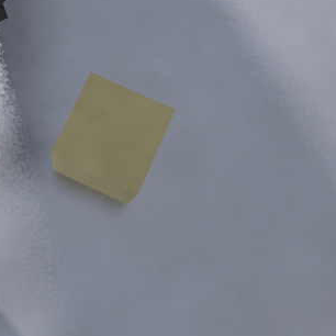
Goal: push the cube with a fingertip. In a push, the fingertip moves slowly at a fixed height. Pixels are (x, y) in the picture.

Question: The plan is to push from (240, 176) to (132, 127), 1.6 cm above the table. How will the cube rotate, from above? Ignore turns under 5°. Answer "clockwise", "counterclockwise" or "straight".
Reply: counterclockwise
